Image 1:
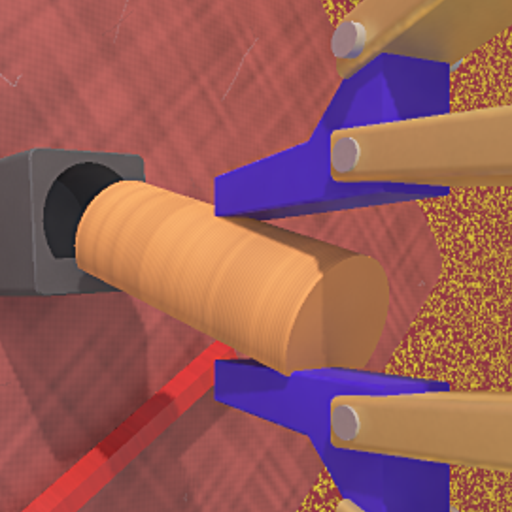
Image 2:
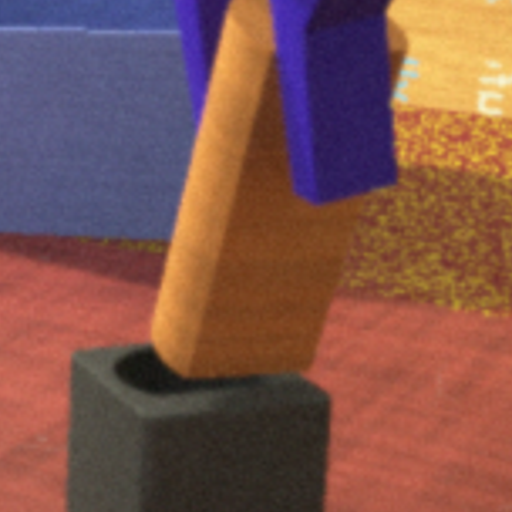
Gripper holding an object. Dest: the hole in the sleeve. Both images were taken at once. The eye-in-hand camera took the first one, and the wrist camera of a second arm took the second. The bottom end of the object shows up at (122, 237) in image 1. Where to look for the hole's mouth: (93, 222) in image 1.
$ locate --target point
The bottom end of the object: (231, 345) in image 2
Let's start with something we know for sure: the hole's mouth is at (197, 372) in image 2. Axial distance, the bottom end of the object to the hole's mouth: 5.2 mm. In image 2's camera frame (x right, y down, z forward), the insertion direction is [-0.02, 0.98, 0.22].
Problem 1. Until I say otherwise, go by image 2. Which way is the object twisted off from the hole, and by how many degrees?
Clockwise, 3°
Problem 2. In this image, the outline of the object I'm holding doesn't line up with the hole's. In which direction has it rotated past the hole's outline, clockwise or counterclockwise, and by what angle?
Clockwise, 3°.
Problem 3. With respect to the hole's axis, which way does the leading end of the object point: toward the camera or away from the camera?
away
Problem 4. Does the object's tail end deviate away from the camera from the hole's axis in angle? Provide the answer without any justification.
no
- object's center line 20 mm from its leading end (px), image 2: (261, 235)
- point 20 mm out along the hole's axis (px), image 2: (204, 245)
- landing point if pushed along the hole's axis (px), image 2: (229, 378)
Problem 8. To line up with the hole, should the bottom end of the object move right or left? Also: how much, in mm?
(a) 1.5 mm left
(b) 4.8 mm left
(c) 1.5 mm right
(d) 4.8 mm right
b
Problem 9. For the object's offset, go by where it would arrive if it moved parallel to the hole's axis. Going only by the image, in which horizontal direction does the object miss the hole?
Rightward
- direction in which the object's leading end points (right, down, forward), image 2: [-0.13, 0.85, 0.51]
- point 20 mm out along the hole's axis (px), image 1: (155, 213)
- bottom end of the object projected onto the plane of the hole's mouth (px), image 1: (107, 238)
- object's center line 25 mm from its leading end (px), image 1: (206, 273)
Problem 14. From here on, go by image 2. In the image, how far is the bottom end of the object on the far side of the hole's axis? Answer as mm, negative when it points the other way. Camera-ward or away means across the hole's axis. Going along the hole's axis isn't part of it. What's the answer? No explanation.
-1.6
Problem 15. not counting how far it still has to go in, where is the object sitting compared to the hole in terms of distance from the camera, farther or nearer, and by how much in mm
nearer, 1.6 mm
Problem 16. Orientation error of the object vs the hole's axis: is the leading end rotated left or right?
left
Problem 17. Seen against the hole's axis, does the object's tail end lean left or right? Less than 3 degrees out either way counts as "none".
right
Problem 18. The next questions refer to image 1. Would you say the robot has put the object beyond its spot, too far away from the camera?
Yes
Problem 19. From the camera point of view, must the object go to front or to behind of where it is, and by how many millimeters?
To front, 3.2 mm
